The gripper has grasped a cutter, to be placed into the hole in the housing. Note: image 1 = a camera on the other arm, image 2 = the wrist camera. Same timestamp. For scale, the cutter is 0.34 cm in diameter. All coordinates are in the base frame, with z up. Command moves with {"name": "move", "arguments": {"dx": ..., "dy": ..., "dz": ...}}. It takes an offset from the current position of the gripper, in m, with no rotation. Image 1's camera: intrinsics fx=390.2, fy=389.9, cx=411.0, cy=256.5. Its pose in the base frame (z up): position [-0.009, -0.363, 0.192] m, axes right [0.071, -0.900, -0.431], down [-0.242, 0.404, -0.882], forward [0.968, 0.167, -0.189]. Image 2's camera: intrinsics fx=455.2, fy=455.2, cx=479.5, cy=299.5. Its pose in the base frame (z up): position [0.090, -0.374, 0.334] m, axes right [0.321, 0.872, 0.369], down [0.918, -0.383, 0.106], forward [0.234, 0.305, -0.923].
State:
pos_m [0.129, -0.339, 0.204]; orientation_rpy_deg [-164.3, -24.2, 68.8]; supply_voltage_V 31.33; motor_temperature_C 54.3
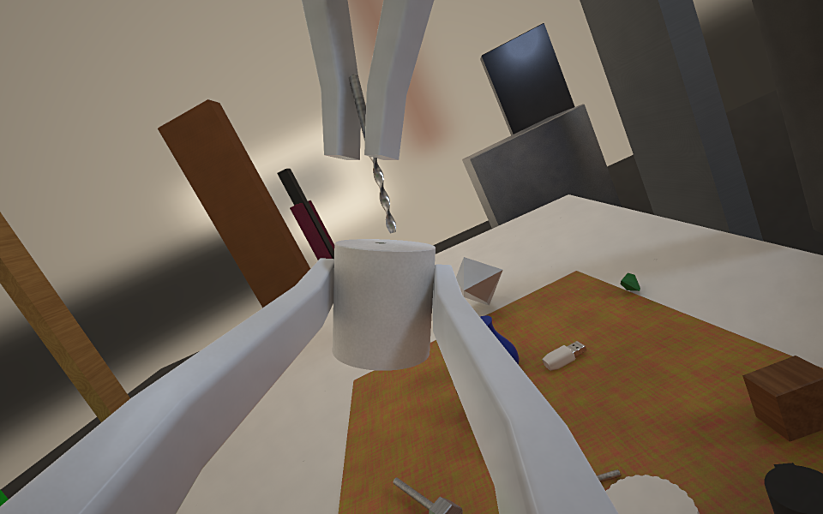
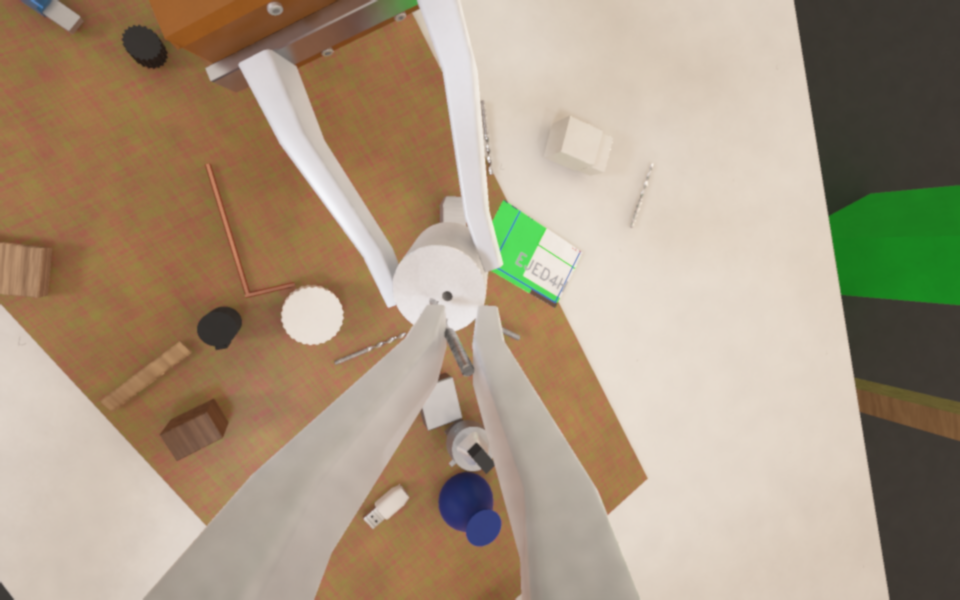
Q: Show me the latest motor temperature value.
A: 54.3 C
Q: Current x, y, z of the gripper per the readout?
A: [0.129, -0.339, 0.204]
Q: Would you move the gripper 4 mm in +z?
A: {"name": "move", "arguments": {"dx": 0.000, "dy": 0.000, "dz": 0.004}}
